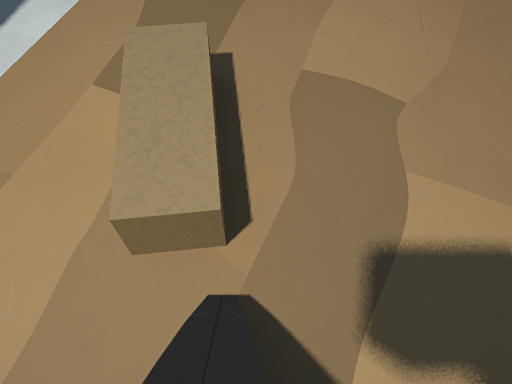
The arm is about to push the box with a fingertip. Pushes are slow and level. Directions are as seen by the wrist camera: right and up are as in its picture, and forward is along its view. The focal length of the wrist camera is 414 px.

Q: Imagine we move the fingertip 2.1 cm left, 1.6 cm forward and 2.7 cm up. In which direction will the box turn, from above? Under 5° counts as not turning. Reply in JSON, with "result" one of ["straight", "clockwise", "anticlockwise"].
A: {"result": "clockwise"}

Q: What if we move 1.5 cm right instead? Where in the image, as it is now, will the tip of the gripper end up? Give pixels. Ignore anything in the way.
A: (276, 313)

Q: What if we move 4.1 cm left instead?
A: (74, 313)

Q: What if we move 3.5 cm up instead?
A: (223, 188)
